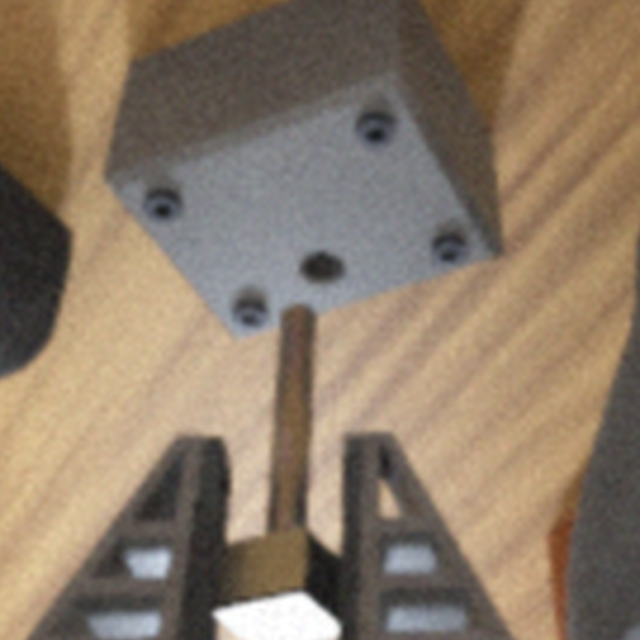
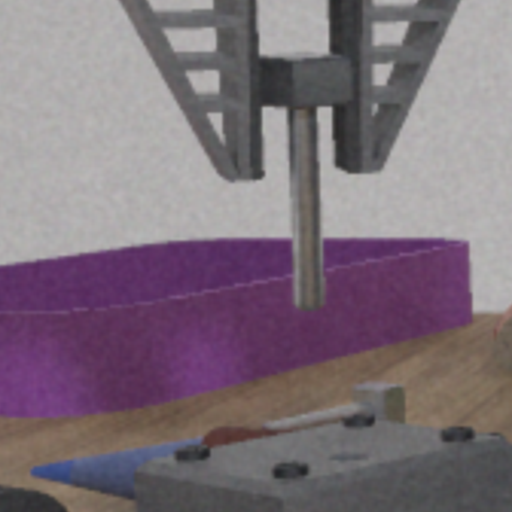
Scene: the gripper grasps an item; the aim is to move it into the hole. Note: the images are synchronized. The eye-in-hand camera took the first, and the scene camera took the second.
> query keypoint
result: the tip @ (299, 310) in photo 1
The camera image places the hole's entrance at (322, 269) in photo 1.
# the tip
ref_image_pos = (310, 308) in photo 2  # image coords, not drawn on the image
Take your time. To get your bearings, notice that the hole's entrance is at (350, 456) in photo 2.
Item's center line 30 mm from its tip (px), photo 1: (283, 573)
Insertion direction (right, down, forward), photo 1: [-0.02, -0.67, 0.74]
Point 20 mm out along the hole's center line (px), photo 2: (342, 306)
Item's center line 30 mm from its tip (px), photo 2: (301, 90)
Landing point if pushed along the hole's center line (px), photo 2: (317, 442)
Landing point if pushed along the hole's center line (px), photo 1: (306, 193)
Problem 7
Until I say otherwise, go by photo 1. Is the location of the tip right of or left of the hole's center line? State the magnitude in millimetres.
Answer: Left, 2.4 mm
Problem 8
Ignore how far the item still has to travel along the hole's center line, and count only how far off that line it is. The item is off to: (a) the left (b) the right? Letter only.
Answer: a
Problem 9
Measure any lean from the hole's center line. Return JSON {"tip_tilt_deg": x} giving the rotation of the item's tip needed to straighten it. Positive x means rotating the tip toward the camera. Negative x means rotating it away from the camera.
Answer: {"tip_tilt_deg": -5}
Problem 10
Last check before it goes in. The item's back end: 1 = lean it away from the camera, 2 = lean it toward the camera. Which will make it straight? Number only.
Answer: 2
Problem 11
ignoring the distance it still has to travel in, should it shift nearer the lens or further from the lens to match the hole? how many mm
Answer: further from the lens, 12.8 mm
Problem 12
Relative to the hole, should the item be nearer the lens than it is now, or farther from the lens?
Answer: Farther
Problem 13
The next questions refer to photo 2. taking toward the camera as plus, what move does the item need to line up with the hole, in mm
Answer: +12.3 mm
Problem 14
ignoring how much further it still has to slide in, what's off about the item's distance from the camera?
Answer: it's too far
